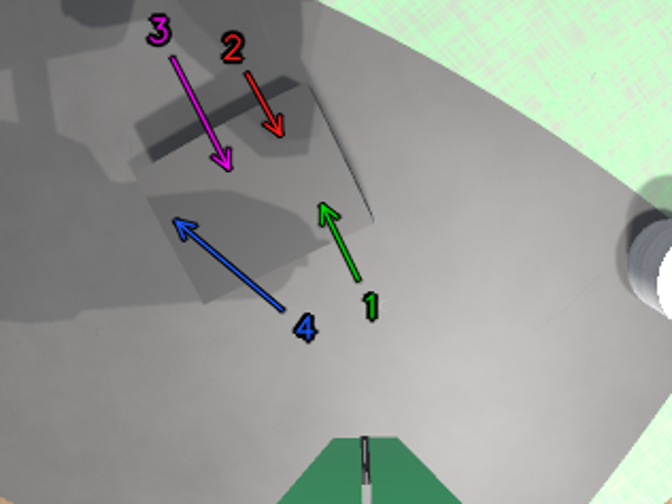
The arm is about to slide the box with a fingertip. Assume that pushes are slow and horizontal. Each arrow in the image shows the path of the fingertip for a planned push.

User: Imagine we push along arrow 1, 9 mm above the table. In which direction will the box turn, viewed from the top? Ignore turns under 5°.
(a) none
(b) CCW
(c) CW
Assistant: b
